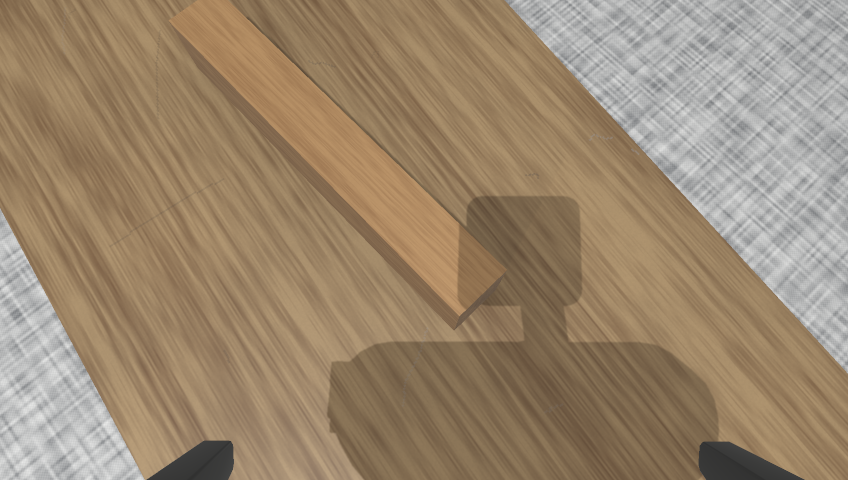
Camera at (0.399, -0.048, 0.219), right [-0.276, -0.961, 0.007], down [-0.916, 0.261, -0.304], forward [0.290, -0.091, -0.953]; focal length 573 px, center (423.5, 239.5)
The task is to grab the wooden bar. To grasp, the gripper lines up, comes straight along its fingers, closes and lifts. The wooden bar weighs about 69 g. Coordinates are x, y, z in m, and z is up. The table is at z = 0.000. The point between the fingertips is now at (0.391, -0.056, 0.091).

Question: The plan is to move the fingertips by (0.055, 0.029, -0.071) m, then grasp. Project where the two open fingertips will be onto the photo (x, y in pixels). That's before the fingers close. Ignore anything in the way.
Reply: (186, 307) and (464, 308)

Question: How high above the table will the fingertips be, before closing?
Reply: 0.019 m

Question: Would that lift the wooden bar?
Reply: No

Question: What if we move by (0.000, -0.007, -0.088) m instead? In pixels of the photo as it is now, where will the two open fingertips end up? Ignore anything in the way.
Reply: (330, 435) and (603, 435)
